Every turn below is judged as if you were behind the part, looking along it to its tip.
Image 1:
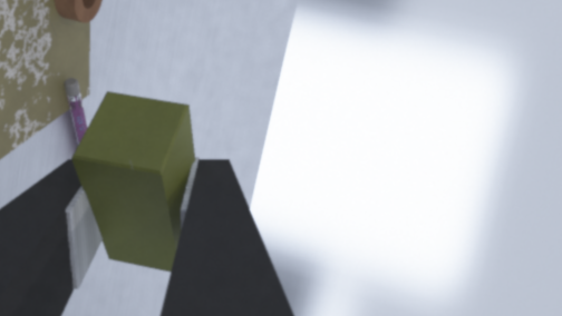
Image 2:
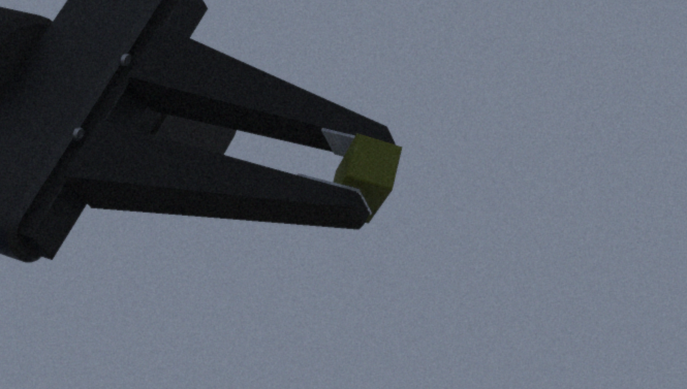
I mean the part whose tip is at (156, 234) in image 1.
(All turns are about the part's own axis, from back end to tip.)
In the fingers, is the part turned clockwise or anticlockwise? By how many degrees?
12.4° clockwise
